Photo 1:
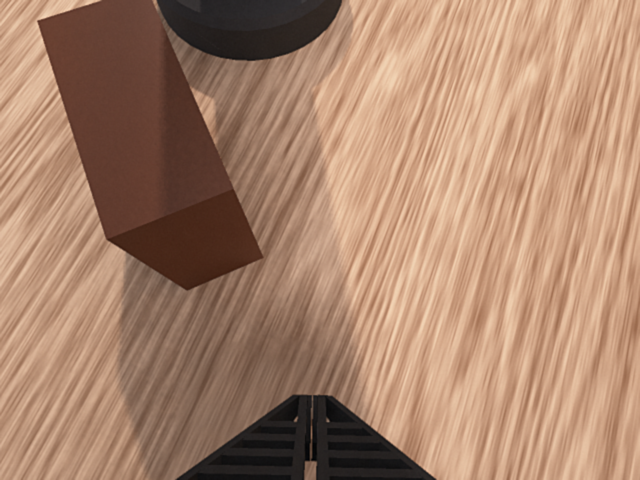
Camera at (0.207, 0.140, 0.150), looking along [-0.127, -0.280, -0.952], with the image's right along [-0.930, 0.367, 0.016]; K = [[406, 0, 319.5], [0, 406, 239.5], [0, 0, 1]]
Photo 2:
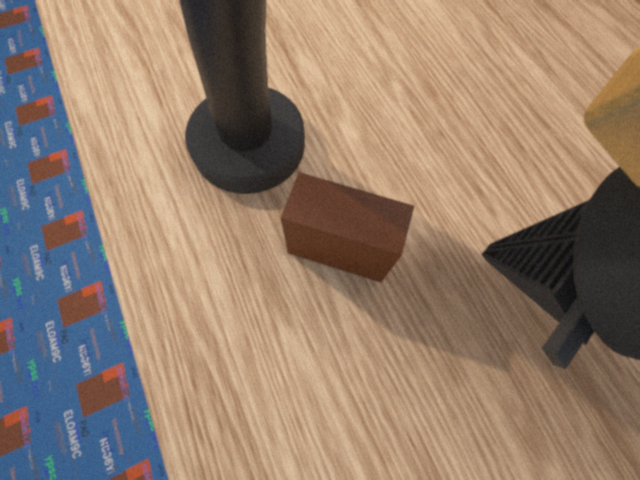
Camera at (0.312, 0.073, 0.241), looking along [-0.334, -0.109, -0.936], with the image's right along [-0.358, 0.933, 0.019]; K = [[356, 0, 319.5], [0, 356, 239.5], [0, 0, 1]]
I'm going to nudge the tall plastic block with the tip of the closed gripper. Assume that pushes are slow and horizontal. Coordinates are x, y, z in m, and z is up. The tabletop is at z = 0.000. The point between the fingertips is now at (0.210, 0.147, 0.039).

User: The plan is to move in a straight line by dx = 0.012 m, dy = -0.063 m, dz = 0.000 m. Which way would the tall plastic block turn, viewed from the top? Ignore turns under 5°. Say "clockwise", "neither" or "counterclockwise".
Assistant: neither

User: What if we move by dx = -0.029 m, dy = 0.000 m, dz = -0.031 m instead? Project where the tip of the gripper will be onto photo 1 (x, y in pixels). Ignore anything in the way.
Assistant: (392, 362)

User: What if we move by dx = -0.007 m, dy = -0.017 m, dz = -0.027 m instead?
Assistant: (312, 338)
